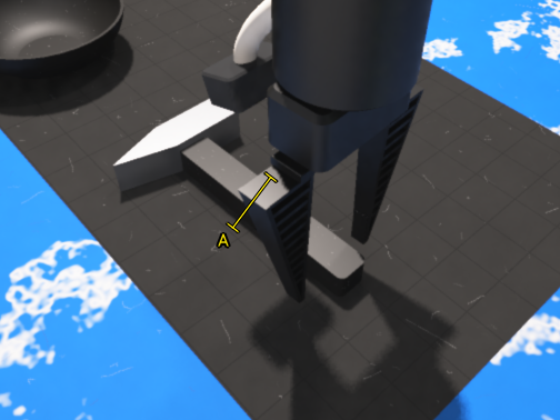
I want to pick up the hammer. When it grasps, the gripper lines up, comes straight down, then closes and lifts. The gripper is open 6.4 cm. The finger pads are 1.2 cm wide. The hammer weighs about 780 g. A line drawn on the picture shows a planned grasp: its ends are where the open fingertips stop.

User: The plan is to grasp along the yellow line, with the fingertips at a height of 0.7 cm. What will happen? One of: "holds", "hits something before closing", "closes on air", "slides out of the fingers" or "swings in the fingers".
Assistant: swings in the fingers
